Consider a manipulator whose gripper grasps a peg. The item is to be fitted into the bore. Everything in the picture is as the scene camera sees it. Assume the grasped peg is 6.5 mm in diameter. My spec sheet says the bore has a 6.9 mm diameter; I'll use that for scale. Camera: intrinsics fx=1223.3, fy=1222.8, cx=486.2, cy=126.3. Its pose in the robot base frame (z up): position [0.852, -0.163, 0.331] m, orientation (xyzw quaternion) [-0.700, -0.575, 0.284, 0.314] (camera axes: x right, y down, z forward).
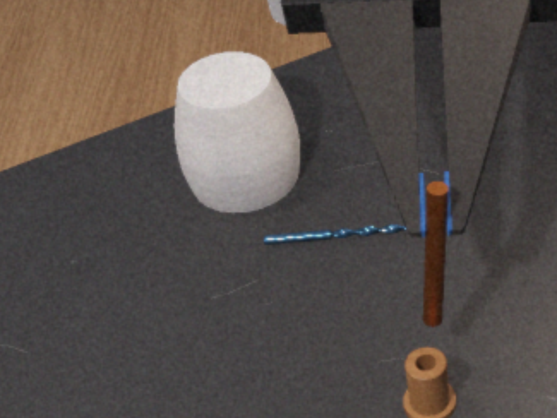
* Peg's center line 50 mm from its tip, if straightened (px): (422, 209)
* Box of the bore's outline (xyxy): [415, 354, 436, 371]
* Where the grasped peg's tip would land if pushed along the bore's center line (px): (433, 325)
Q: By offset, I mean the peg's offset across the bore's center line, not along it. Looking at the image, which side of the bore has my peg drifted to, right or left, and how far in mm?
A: Right, 3.6 mm
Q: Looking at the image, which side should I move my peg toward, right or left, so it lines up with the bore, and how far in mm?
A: Left, 3.6 mm
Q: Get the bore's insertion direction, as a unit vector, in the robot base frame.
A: [0.00, 0.00, -1.00]
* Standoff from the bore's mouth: 2.8 mm
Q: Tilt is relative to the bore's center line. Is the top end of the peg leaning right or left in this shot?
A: Right.
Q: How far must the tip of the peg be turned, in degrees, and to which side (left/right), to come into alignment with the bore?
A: 5 degrees, right
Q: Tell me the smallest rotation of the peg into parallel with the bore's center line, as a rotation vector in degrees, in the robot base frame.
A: [6, 2, 0]
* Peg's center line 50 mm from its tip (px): (437, 204)
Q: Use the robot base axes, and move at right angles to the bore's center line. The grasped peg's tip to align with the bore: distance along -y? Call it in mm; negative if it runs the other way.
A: 4.6
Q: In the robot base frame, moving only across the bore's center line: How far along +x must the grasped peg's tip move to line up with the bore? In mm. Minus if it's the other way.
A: 15.0
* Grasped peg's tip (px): (432, 319)
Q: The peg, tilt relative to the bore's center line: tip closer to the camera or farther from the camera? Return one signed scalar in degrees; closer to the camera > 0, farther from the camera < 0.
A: 2
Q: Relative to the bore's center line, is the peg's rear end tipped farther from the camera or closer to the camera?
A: Farther
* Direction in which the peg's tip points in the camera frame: [-0.05, 0.80, 0.60]
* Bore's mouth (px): (425, 362)
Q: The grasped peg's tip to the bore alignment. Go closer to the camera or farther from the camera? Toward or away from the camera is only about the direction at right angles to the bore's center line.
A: Closer
